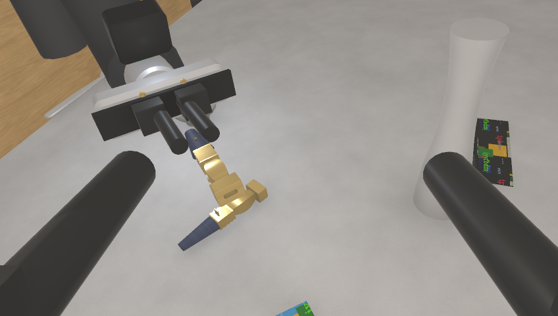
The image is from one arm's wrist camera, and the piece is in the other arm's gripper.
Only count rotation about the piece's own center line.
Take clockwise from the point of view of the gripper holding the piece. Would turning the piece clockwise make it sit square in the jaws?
No

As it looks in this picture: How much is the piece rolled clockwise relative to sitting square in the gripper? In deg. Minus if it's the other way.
-5

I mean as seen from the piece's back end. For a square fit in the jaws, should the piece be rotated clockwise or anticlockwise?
Anticlockwise
